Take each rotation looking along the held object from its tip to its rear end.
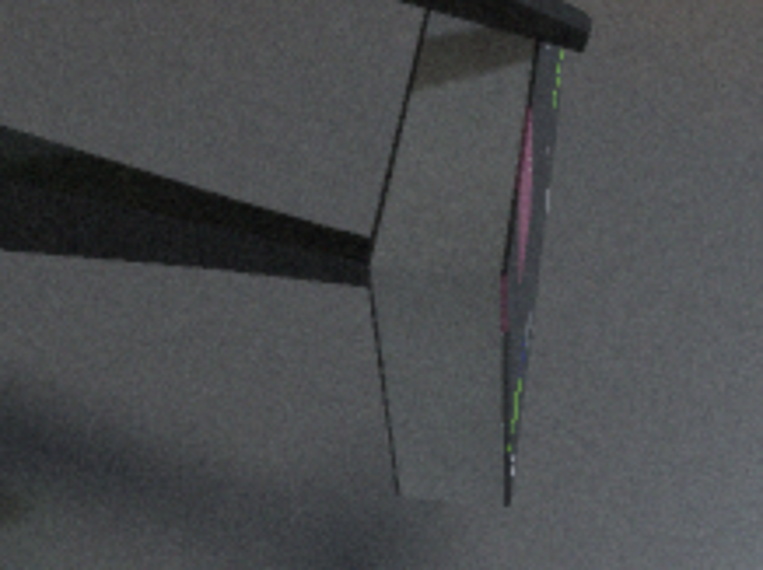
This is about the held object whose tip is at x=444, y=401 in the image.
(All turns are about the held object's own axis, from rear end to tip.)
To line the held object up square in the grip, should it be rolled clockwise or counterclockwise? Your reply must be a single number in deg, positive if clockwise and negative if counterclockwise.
14
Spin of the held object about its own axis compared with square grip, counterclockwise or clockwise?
counterclockwise
